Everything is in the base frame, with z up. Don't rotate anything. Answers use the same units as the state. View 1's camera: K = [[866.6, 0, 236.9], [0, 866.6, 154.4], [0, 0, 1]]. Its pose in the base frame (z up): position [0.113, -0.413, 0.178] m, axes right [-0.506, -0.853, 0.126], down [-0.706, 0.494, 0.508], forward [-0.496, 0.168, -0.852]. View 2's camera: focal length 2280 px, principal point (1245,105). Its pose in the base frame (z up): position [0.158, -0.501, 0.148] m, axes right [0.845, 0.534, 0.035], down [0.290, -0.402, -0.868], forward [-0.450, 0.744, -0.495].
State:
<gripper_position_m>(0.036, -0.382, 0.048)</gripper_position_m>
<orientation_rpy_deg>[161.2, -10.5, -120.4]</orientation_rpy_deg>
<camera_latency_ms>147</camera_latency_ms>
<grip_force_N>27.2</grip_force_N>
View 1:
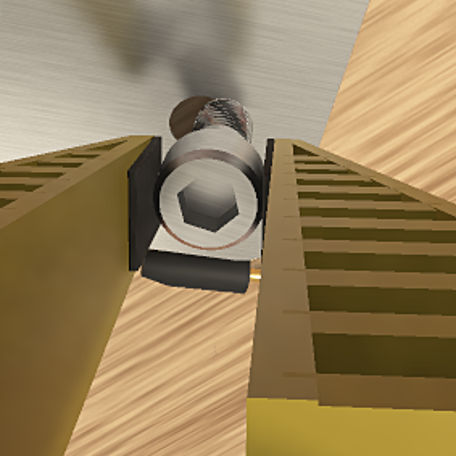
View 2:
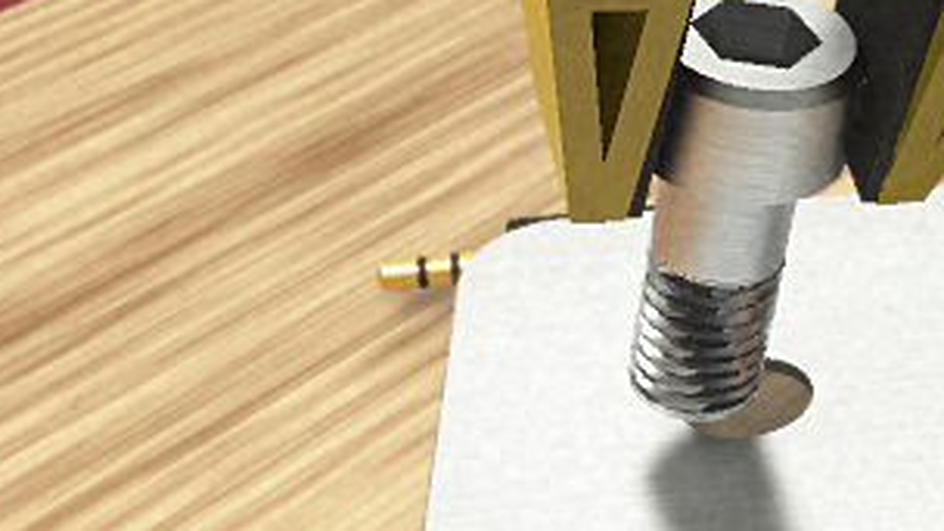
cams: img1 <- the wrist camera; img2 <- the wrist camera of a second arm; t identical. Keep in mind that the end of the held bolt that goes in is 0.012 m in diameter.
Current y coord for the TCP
-0.382
